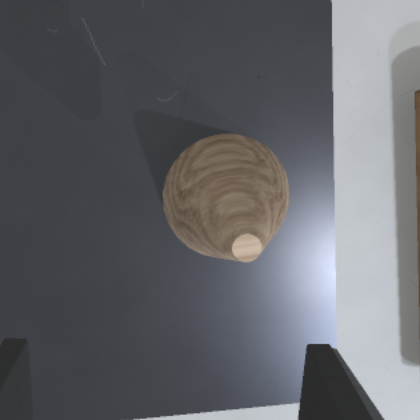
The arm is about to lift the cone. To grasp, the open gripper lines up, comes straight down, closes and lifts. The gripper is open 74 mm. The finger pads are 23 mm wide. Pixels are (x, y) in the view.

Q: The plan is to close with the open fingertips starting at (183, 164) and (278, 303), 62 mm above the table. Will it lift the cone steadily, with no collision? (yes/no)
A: yes
